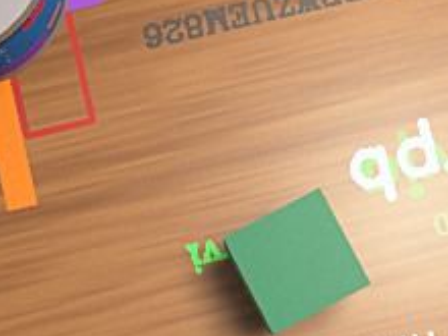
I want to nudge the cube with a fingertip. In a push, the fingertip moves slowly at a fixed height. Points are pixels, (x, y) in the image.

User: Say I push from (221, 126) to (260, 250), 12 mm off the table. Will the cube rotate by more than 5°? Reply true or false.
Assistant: true
